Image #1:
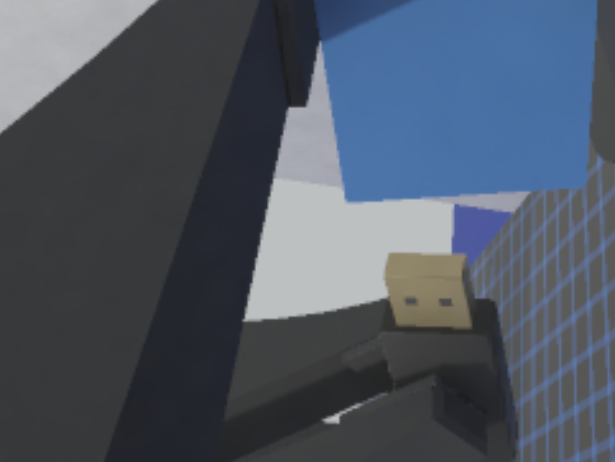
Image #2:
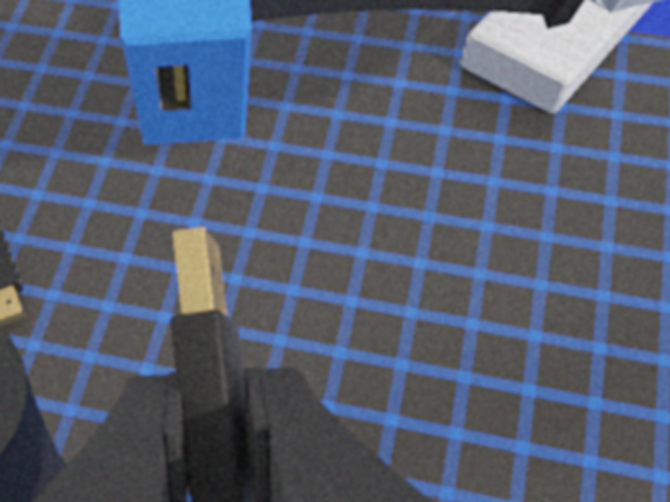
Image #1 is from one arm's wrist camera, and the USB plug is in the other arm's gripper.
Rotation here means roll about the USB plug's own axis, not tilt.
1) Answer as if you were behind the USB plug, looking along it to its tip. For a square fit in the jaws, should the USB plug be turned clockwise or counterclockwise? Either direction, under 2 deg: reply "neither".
Clockwise
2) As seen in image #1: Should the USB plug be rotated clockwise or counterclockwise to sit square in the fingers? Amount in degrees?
Counterclockwise, 10 deg
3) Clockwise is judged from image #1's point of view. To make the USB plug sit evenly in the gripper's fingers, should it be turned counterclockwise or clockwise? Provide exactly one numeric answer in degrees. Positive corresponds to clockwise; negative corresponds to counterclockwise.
-10
